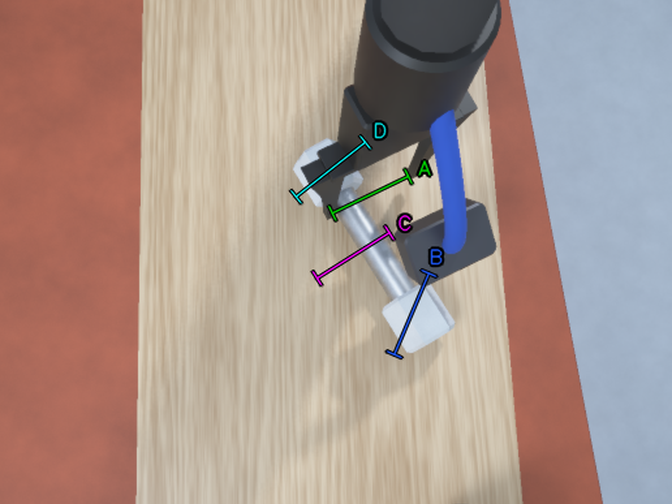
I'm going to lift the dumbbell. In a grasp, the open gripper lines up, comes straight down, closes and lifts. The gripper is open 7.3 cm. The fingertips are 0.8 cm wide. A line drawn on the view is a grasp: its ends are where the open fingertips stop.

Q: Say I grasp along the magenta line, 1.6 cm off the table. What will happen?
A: It's held firmly, and lifts cleanly.
